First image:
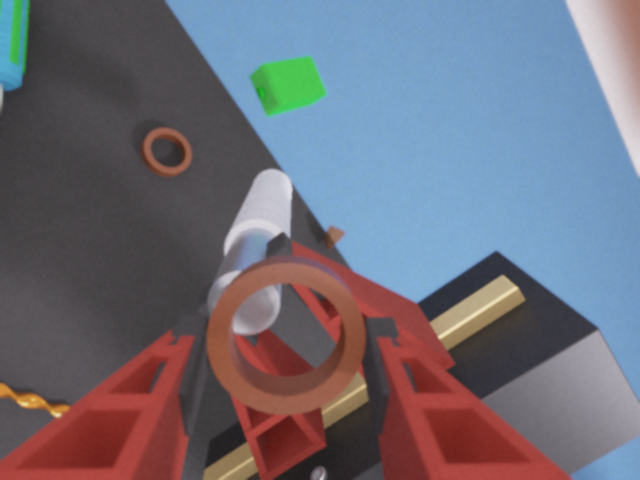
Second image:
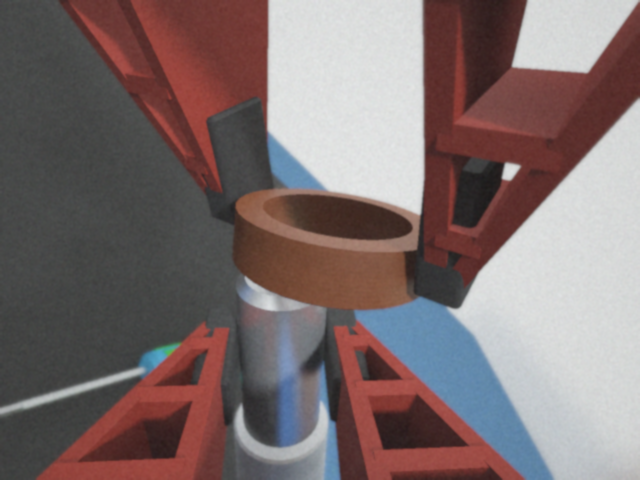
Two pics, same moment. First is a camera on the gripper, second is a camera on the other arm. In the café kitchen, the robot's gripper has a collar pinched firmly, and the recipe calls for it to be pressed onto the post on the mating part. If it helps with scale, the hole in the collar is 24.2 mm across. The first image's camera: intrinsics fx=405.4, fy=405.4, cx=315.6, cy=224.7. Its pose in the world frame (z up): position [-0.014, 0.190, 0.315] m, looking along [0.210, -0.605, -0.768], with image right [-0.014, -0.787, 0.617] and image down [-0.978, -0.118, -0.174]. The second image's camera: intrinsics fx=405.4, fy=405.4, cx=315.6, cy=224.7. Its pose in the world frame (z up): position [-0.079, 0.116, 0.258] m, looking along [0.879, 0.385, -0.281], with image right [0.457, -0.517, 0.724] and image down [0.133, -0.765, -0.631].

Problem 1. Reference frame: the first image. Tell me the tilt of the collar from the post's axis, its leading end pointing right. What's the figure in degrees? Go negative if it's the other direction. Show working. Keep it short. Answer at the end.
Leading end at (287, 325)
10 mm back along its center line: (286, 343)
If it were straight, that would be at (286, 351)
The difference has a component of 1.1 px left
At about 4.95 px/mm, that's 1.1 / 4.95 = 0.2 mm
Its rear end leans asin(0.2 / 10) = 1° that way, so its leading end points right
So: 1
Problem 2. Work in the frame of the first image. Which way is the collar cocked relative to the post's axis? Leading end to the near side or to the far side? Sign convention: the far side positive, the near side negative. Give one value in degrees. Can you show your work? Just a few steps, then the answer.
If it were straight, the collar would be seen about 30° from end-on
It's seen about 21° from end-on
Its rear end leans 30 - 21 = 9° to the near side, so its leading end points to the far side
So: 9
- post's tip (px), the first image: (242, 307)
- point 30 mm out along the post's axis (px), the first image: (222, 391)
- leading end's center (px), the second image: (330, 261)
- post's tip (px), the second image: (282, 274)
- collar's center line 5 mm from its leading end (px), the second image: (334, 233)
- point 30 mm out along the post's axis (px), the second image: (283, 113)
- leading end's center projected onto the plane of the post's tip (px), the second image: (328, 296)
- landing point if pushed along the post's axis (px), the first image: (287, 310)
